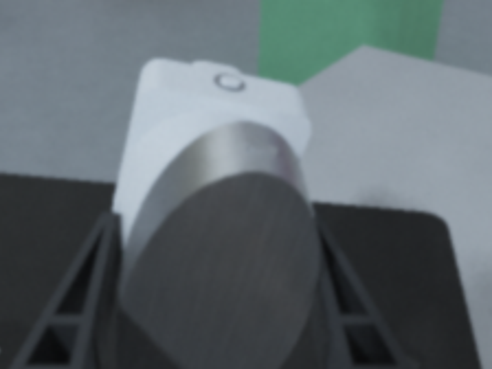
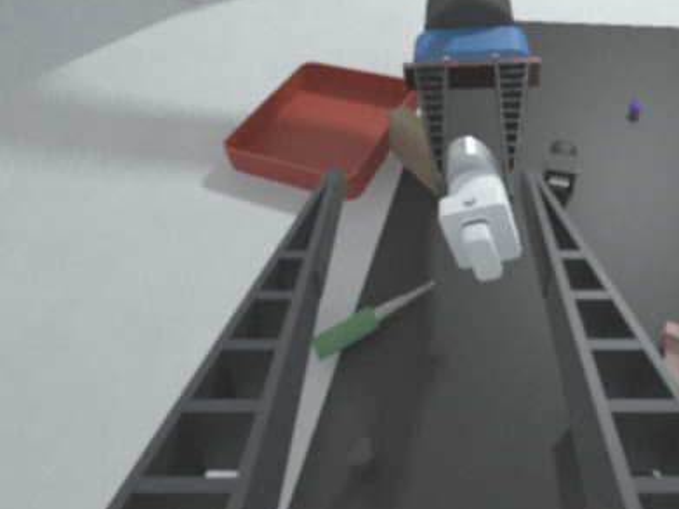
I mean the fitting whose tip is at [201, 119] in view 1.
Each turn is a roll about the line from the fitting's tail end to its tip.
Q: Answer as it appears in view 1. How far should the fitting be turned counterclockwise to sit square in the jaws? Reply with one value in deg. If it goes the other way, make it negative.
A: 14
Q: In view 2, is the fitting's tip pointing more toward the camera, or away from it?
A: toward
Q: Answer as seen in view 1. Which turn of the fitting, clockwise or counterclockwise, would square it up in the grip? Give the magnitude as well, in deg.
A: counterclockwise, 14°
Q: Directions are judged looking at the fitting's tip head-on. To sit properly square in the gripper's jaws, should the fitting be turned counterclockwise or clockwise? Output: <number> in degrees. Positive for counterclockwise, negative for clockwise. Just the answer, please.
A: -14
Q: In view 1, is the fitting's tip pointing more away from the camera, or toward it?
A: away
